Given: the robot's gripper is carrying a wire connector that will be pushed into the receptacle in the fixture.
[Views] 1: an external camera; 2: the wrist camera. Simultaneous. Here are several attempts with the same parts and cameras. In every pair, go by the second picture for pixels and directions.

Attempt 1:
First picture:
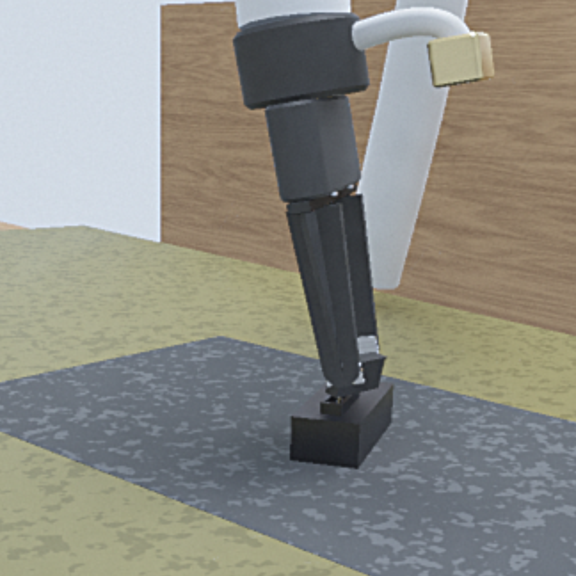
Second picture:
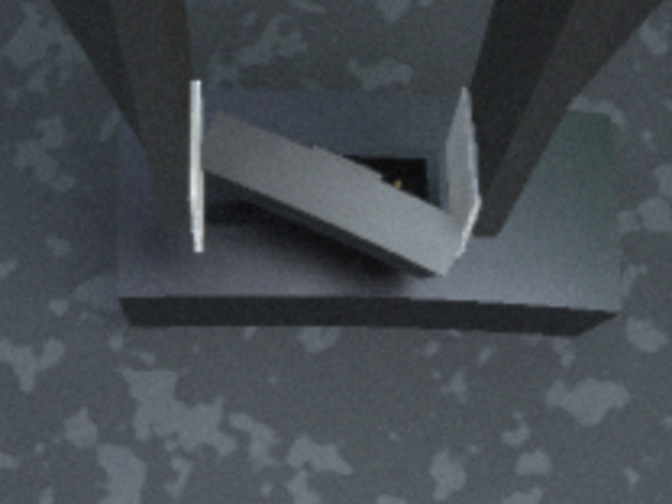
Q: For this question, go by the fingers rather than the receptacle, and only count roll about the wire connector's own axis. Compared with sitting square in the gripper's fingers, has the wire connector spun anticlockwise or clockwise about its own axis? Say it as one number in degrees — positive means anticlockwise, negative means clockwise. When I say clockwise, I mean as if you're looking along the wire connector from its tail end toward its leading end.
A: -24.1
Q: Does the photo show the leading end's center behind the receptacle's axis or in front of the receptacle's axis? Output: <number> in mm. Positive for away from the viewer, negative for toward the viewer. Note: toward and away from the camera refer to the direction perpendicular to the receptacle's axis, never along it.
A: -5.2
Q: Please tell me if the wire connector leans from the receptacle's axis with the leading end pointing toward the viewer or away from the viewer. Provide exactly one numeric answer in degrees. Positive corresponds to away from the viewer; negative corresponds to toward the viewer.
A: 11.4
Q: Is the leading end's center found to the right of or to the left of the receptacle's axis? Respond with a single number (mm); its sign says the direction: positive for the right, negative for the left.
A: 3.6
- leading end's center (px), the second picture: [324, 207]
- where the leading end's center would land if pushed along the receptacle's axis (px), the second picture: [323, 210]

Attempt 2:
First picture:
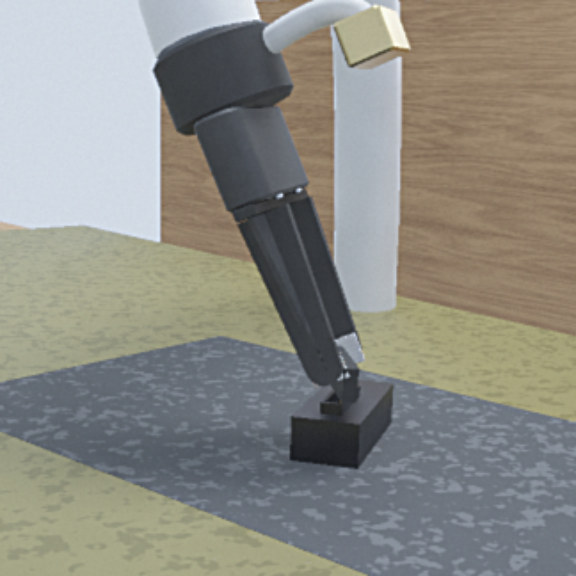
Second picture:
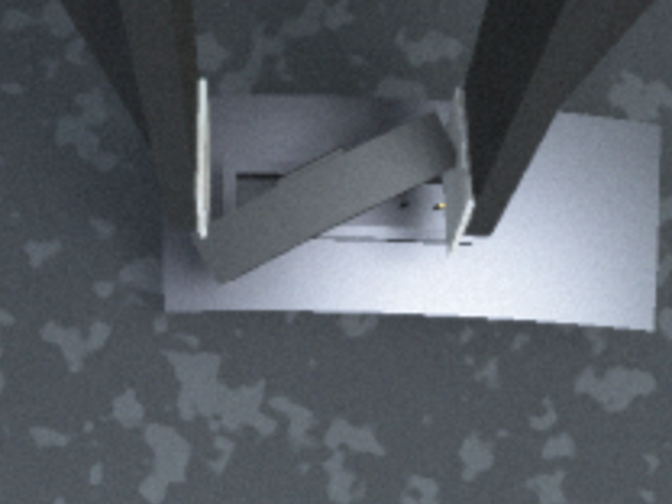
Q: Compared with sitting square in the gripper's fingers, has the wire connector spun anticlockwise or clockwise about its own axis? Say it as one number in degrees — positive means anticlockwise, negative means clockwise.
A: 28.8
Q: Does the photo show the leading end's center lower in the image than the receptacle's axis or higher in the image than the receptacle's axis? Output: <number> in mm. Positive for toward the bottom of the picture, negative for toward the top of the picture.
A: 1.1
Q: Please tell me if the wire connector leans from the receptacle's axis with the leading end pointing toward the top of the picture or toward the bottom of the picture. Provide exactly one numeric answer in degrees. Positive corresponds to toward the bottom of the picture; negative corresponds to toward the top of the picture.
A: -2.3
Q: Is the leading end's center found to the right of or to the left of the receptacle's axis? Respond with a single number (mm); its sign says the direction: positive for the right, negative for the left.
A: -5.1
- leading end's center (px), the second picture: [325, 203]
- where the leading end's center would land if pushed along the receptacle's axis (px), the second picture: [323, 205]

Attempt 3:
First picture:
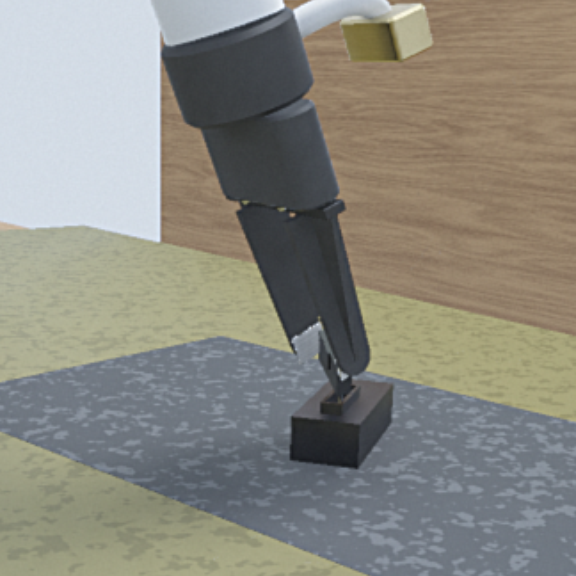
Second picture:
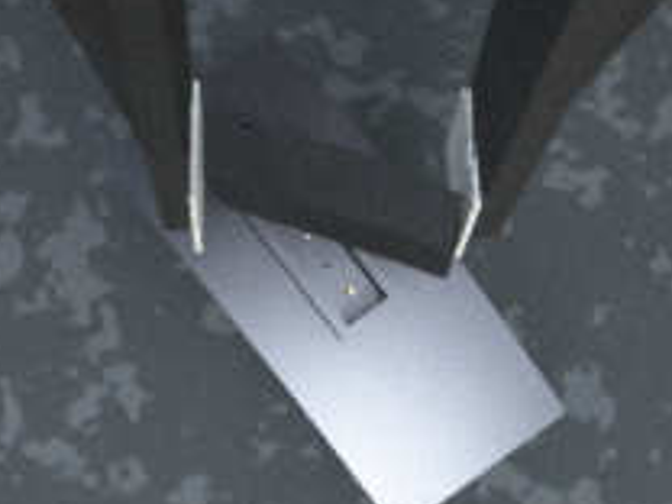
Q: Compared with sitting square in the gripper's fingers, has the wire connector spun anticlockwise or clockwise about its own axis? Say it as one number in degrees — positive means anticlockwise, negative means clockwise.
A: -21.8
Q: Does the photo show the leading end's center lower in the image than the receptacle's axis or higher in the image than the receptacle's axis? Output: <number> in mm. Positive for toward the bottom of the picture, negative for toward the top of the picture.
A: 0.1
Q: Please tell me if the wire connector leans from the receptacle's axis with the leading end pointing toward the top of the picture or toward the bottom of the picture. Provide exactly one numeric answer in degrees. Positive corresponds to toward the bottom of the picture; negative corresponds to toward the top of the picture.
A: 11.4
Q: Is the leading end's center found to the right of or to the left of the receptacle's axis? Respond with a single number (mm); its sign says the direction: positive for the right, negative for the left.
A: 7.0
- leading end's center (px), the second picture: [342, 218]
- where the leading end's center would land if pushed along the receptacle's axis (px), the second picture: [339, 223]
